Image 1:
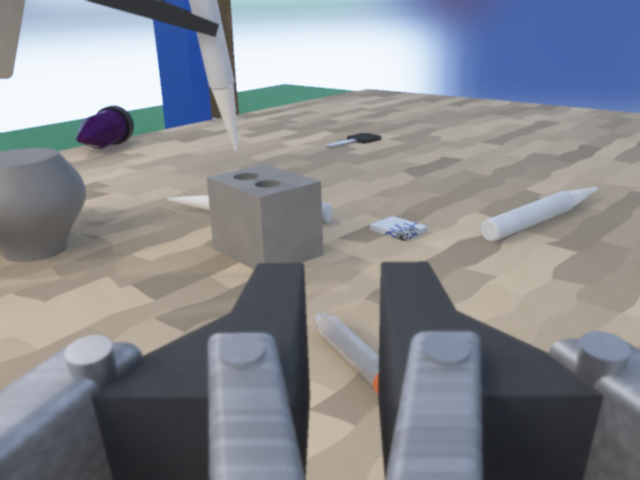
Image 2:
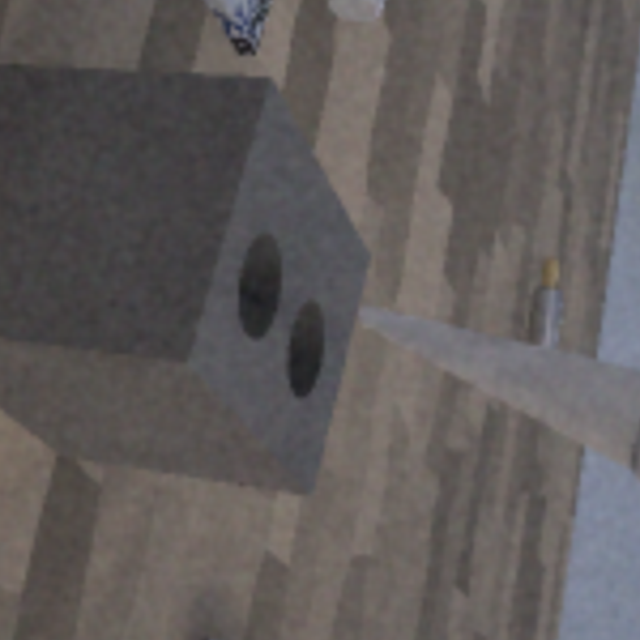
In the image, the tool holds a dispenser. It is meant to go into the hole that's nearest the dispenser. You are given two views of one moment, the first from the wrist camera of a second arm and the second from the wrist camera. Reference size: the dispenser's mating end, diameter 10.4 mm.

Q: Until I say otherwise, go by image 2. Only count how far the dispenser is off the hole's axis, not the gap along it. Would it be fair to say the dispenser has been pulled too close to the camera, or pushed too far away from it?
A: pulled
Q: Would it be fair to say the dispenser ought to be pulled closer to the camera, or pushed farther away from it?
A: pushed
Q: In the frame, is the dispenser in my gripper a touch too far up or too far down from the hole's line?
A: down
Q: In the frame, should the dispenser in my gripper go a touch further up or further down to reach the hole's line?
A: up
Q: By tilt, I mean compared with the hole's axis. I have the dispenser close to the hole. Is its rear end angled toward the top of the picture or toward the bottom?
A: Bottom
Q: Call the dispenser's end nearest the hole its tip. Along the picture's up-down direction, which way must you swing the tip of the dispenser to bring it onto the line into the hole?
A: Downward
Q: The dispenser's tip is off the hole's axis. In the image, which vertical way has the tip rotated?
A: Up
